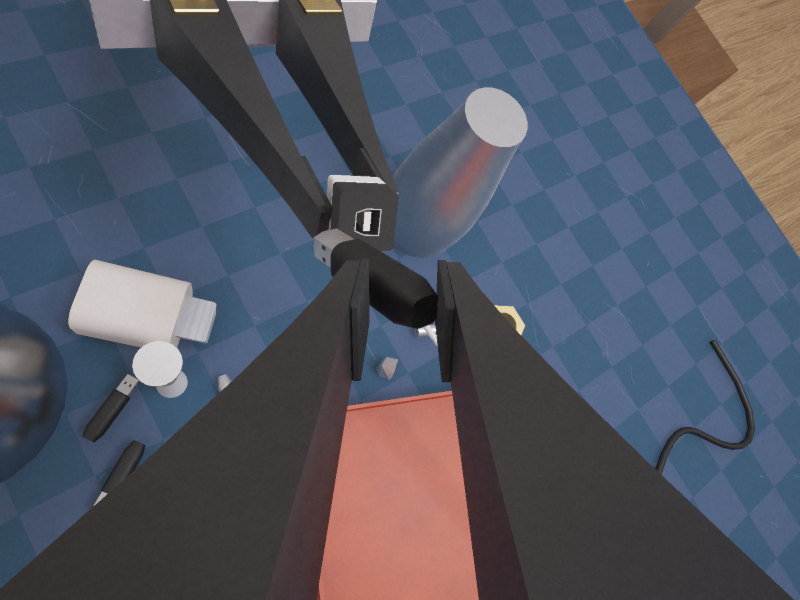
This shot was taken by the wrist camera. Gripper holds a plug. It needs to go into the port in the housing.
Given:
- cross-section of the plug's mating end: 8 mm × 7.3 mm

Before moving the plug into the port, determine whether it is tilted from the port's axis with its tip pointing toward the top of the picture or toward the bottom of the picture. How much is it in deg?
Up, 3 degrees
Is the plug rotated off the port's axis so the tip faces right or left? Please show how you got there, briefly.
Tip at [325, 244]
30 mm back along its center line: [387, 285]
If it were straight, that would be at [347, 287]
The difference has a component of 41.3 px right
At about 4.16 px/mm, that's 41.3 / 4.16 = 9.9 mm
Its tail end leans asin(9.9 / 30) = 19° that way, so its tip points left
Answer: Left
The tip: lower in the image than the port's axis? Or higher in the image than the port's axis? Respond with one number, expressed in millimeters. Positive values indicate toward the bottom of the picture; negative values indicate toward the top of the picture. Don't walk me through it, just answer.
-2.1
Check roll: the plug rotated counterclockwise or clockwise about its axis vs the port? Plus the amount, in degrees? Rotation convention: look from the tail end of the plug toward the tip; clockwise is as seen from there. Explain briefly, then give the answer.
Across its tip, its midline runs from [324, 230] to [325, 257]
Matched to the port, that would run from [326, 230] to [324, 257]
So it's rolled about 6° counterclockwise
Answer: Counterclockwise, 6 degrees
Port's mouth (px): [367, 222]
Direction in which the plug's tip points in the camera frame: [-0.59, -0.41, 0.69]
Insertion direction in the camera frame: [-0.29, -0.43, 0.85]
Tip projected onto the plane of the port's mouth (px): [313, 220]
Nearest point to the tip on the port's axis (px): [385, 244]
